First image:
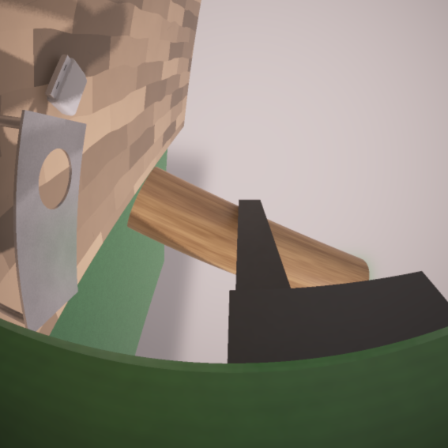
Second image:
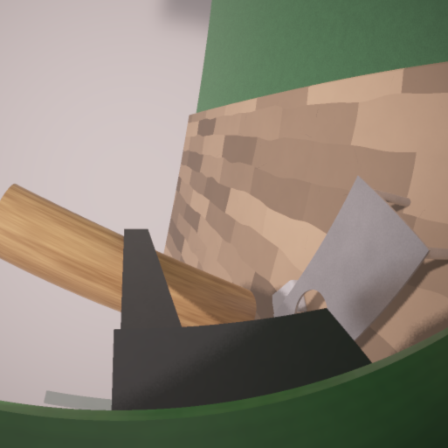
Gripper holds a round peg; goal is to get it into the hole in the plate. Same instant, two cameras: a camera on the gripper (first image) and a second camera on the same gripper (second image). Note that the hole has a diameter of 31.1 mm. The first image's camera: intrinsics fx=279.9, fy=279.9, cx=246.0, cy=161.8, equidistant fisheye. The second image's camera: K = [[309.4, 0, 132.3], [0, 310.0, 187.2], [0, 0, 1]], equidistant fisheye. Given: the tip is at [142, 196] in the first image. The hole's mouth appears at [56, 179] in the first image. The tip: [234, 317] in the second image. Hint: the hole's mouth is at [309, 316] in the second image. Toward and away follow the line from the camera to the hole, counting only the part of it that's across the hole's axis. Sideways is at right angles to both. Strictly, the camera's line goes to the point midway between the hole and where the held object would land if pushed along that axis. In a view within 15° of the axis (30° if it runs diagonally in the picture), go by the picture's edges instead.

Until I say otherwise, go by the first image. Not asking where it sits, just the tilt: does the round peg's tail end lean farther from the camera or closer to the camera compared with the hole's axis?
Farther
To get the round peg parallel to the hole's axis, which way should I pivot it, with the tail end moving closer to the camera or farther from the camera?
Closer
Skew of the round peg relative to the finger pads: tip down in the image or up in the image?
Up
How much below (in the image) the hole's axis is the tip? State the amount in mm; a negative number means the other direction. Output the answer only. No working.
0
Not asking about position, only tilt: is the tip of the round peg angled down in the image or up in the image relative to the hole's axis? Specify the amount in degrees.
Up, 16 degrees
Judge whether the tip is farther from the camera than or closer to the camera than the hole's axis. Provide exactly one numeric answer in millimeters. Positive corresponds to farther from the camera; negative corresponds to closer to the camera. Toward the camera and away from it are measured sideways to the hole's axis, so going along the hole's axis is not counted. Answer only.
0
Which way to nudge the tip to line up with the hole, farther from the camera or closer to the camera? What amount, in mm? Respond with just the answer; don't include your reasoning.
0 mm
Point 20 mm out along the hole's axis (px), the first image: [88, 186]
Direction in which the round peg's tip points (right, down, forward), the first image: [-0.89, -0.44, -0.15]
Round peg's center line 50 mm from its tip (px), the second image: [146, 284]
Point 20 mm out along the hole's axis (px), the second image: [281, 317]
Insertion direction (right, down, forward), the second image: [0.99, 0.15, 0.07]
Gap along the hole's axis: 48 mm
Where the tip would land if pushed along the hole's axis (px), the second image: [309, 316]
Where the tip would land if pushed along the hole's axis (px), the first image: [56, 179]
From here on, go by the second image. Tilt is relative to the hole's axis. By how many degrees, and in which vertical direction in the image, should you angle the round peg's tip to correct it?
14° up
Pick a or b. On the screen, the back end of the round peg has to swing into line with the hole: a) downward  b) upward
a
